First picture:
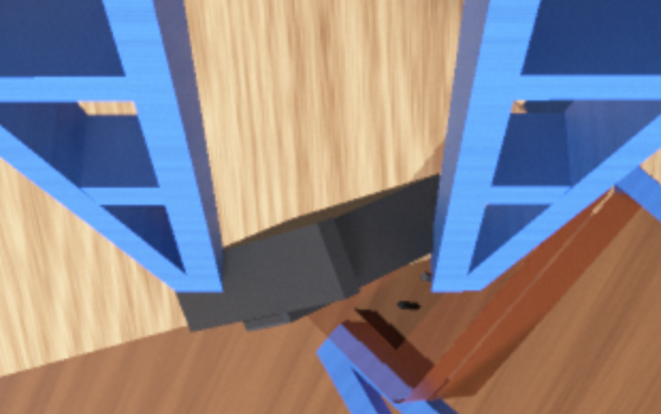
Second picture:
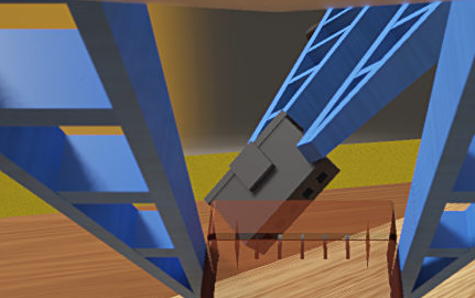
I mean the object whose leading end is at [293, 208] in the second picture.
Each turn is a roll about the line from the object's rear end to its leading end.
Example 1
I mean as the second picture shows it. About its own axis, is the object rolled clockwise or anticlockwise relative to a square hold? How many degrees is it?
Clockwise, 29°
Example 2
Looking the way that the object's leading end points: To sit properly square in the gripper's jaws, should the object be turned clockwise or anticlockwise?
Clockwise
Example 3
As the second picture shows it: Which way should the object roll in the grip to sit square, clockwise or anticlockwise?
Anticlockwise
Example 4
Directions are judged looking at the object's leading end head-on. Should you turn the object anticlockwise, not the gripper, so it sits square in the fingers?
Yes
